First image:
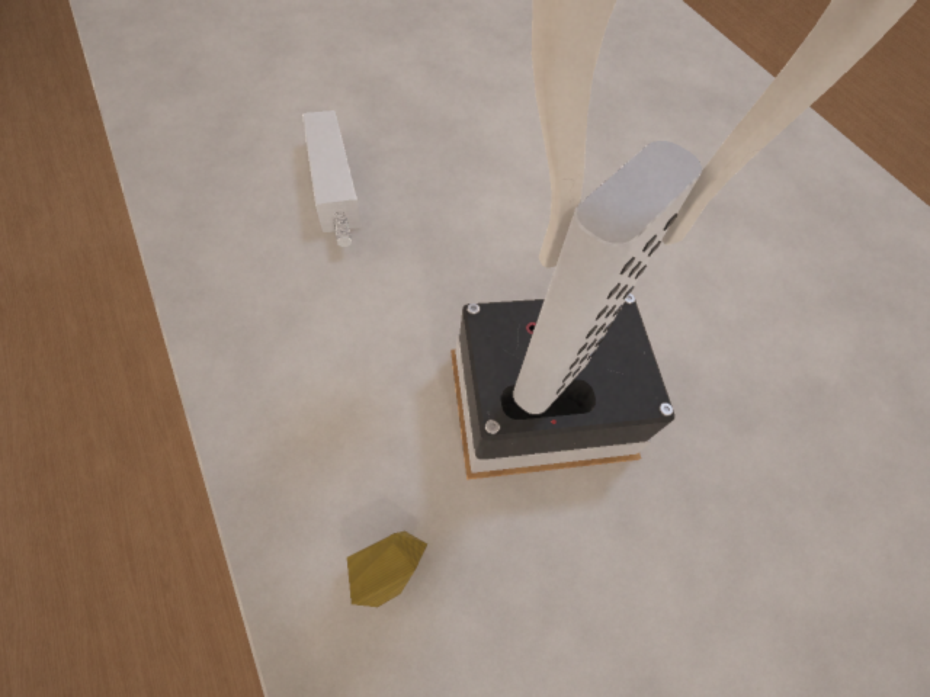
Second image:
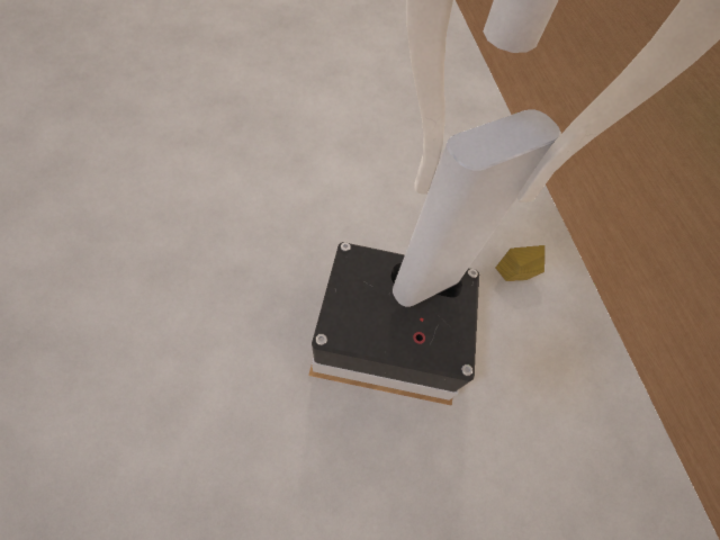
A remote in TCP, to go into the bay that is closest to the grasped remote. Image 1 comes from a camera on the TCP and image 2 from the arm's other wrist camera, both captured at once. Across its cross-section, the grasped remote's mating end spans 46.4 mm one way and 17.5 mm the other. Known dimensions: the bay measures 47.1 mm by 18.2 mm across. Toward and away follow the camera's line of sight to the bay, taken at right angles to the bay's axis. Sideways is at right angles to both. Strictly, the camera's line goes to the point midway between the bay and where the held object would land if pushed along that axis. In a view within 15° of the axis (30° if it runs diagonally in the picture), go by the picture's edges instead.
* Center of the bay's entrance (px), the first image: (548, 399)
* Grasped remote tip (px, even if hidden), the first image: (552, 375)
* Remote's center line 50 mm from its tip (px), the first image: (579, 319)
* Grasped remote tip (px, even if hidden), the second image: (427, 283)
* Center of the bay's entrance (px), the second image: (426, 280)
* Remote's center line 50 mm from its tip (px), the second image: (450, 239)
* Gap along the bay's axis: 10.1 mm
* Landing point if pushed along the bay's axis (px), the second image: (423, 290)
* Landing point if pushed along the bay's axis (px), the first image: (547, 384)
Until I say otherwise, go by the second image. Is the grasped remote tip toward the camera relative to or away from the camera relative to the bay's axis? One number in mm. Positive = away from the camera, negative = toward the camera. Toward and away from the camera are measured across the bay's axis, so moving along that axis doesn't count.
-8.1
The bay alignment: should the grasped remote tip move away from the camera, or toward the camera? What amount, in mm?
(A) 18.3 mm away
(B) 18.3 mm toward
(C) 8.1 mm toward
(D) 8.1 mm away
D
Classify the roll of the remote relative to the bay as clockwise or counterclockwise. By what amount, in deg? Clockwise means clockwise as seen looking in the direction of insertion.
Counterclockwise, 40 degrees
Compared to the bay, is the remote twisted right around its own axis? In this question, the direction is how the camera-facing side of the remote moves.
Yes
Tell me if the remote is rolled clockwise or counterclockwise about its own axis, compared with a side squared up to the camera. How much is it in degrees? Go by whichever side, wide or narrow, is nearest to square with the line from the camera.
Clockwise, 32 degrees
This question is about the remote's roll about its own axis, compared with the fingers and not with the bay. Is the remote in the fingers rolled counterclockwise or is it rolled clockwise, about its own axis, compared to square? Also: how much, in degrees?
Counterclockwise, 31 degrees
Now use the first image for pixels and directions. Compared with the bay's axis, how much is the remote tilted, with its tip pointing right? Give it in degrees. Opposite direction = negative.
1
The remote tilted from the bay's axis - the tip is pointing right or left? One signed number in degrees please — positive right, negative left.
1
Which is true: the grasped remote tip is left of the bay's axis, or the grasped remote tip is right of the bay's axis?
Left
